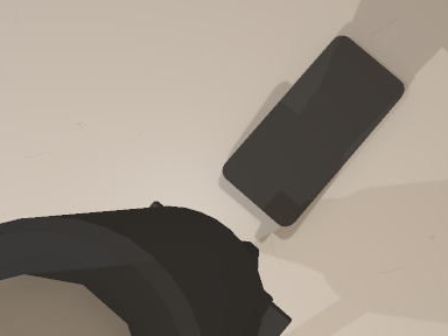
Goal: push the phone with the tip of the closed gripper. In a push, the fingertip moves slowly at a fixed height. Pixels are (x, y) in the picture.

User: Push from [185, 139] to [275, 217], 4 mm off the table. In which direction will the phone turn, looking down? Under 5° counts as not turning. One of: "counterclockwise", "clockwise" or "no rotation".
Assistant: counterclockwise
